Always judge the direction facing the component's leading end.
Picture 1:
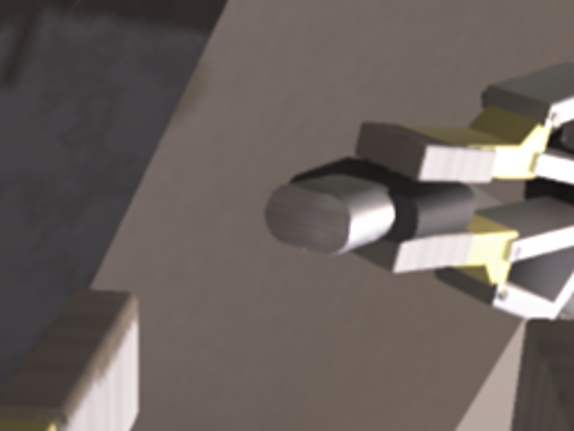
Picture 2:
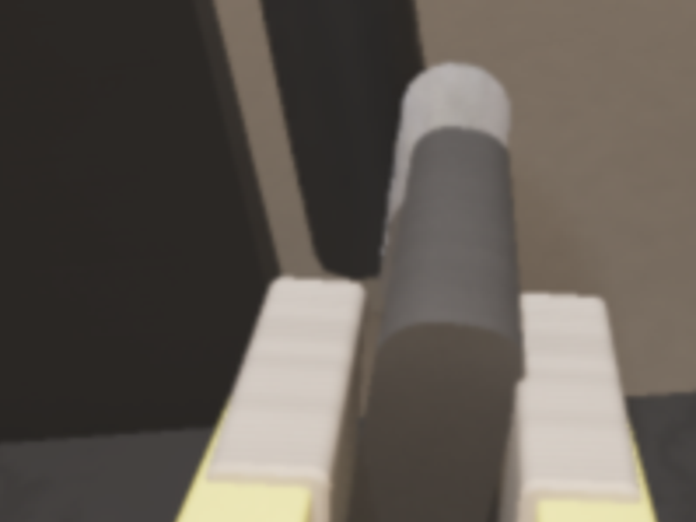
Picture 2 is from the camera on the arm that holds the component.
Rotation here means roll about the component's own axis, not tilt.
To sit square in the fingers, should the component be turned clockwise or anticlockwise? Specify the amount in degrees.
Clockwise, 6°
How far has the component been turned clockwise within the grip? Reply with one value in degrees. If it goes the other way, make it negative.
-6
